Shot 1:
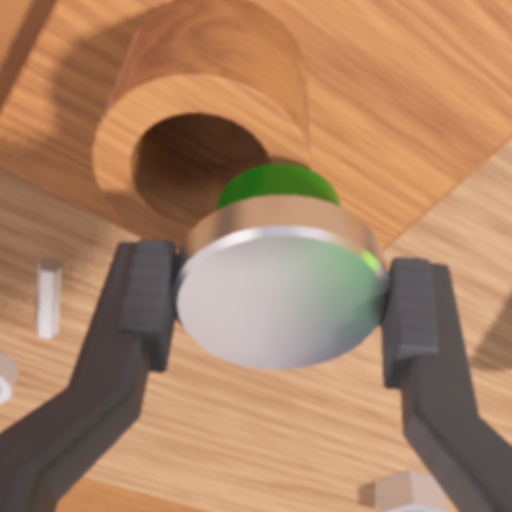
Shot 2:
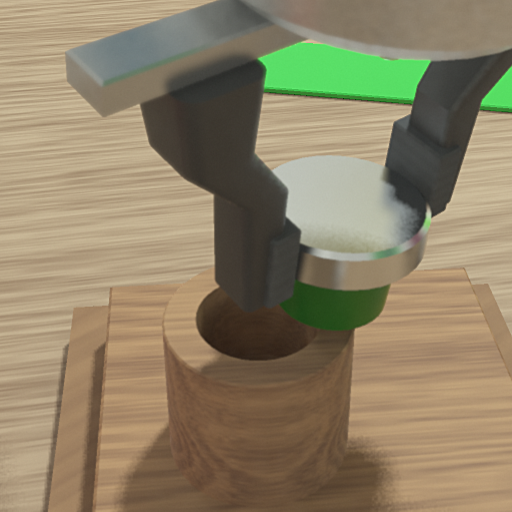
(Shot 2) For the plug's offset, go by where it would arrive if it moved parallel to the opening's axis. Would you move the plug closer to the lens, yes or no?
Yes
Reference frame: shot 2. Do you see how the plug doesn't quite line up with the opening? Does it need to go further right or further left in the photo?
It needs to go further left.
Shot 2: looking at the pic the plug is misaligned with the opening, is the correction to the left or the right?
to the left
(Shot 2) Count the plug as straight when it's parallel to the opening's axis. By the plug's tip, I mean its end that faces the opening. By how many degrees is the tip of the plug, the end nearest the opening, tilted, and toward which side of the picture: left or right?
4° to the left
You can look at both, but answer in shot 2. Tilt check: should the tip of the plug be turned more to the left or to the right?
right
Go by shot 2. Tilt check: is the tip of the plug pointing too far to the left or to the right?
left
